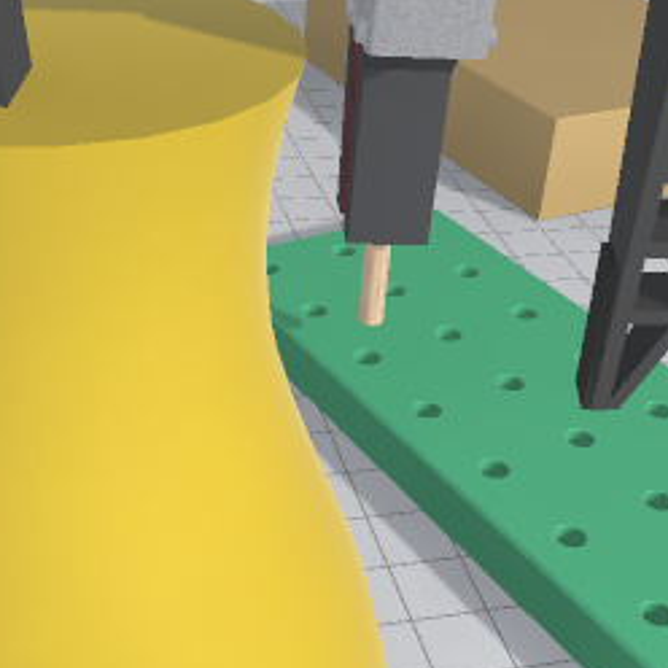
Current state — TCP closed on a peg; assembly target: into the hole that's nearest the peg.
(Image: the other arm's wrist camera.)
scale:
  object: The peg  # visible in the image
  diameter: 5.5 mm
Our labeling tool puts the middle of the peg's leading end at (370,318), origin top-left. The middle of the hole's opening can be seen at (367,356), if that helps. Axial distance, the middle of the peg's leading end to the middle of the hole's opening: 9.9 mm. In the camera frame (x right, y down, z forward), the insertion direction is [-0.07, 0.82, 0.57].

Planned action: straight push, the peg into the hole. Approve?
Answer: Yes. It's lined up and straight, so slide it straight in.

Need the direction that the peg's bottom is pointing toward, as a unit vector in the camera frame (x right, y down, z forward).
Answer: [-0.07, 0.82, 0.57]

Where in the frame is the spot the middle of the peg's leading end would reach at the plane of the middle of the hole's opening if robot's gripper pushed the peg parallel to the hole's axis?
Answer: (366,356)

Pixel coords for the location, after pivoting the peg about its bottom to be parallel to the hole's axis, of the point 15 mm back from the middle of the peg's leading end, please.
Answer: (376,258)

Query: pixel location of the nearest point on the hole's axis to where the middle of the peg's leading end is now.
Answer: (370,318)

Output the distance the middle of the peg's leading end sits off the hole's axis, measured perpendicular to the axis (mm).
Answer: 0.1 mm
